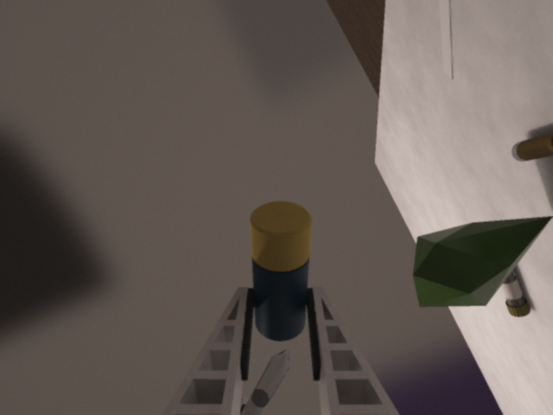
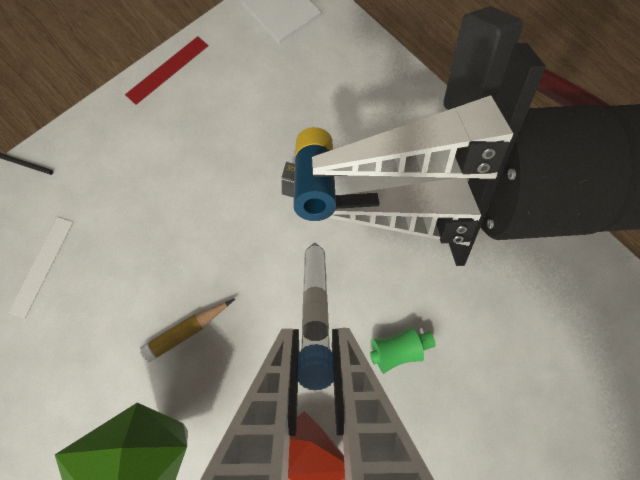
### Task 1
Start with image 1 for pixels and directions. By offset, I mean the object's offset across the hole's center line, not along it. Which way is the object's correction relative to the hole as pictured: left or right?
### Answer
Left
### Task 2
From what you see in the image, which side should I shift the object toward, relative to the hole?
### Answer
The left
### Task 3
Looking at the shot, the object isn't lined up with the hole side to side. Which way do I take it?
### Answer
Left
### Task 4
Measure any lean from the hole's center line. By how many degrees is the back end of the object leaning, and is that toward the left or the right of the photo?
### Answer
19°, toward the left.
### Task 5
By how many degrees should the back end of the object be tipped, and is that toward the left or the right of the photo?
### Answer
19°, toward the right.
